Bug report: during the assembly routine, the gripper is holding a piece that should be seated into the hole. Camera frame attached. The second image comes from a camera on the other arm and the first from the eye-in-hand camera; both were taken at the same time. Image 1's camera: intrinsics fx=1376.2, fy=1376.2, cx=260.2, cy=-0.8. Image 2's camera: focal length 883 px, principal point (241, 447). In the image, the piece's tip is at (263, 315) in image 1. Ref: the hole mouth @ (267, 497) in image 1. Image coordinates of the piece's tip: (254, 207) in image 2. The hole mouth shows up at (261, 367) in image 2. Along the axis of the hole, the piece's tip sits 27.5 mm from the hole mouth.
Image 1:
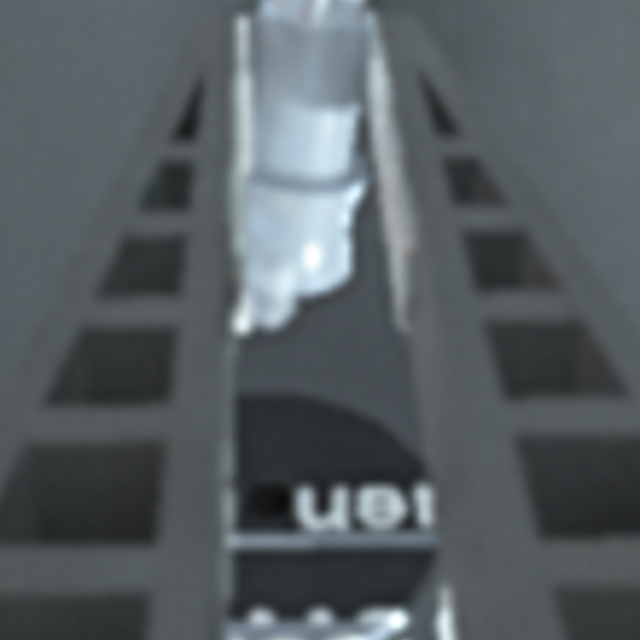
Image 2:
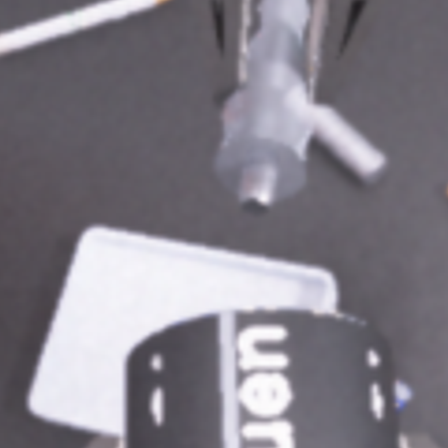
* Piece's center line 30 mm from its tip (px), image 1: (310, 50)
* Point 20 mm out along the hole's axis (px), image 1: (264, 358)
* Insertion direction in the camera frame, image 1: [0.02, 0.91, 0.42]
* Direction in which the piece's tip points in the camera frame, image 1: [-0.15, 0.93, 0.32]
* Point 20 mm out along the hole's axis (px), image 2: (255, 254)
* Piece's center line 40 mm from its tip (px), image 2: (281, 29)
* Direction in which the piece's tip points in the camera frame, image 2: [-0.13, 0.91, -0.39]
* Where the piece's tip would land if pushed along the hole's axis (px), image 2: (263, 362)
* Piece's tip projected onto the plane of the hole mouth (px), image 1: (268, 512)

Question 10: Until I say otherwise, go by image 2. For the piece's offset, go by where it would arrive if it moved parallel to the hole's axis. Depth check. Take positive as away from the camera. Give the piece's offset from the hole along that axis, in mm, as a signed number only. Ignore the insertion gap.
-2.2

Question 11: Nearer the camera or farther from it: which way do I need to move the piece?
Farther from it.

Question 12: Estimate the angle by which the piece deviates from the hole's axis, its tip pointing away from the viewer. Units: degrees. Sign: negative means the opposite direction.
-7

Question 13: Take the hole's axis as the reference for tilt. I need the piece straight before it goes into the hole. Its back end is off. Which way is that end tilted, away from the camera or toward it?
Away from the camera.

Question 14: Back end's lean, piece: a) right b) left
a

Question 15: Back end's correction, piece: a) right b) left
b
